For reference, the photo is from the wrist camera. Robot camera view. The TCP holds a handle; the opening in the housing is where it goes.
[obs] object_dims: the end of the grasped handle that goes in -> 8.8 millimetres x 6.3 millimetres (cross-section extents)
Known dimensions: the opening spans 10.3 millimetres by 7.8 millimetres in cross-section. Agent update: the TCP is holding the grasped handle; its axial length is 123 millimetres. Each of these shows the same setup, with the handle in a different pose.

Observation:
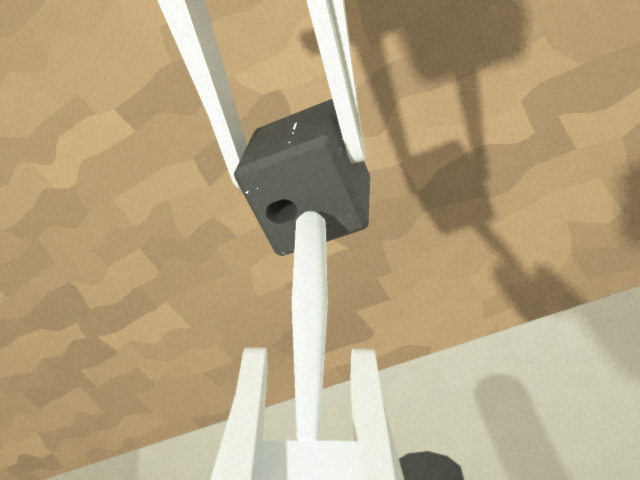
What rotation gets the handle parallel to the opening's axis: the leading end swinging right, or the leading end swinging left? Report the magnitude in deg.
Right, 5°

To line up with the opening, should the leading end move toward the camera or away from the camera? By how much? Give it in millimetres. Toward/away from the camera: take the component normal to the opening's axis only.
Away, 2.9 mm
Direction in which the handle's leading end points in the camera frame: [0.00, -0.53, 0.85]

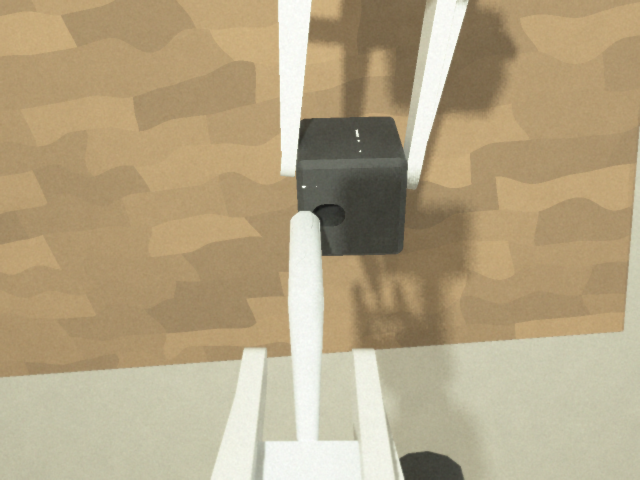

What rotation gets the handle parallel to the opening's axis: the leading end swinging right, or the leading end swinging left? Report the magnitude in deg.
Right, 1°

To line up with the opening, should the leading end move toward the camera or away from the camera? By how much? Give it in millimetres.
Toward, 0.1 mm
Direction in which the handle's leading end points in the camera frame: [-0.02, -0.53, 0.85]

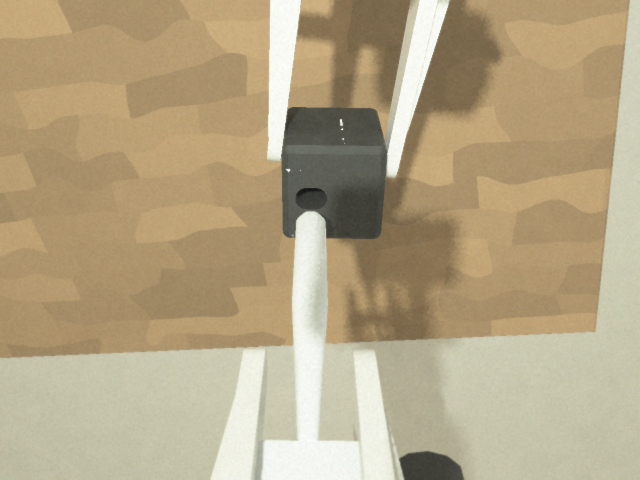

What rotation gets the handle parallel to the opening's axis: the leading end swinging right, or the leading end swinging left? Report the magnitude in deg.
0°

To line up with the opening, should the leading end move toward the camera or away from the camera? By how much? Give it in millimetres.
0.0 mm
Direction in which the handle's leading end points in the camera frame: [0.00, -0.53, 0.85]

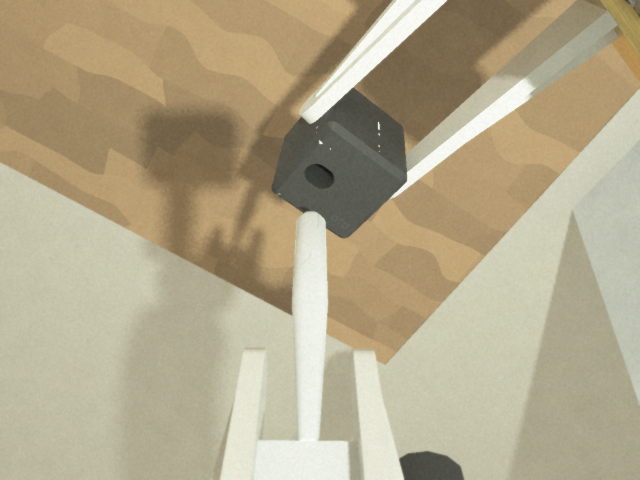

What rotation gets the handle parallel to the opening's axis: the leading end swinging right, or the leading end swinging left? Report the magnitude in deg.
Right, 4°

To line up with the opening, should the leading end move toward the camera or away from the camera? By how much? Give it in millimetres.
Toward, 4.3 mm
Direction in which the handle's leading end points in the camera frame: [0.00, -0.53, 0.85]

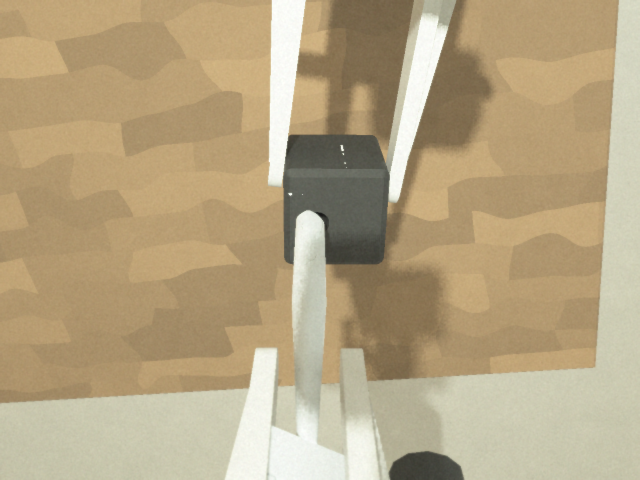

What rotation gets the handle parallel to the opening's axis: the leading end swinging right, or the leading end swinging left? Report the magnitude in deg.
Left, 1°

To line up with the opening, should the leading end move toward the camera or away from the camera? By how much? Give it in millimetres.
Away, 5.0 mm
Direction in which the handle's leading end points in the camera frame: [0.00, -0.53, 0.85]

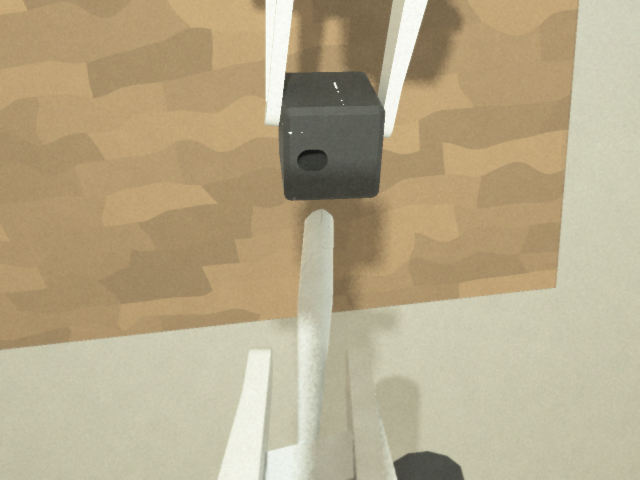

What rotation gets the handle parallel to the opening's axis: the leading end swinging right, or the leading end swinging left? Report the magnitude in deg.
Left, 7°

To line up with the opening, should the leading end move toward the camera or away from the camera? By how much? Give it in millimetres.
Toward, 7.0 mm
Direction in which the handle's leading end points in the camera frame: [0.03, -0.54, 0.84]
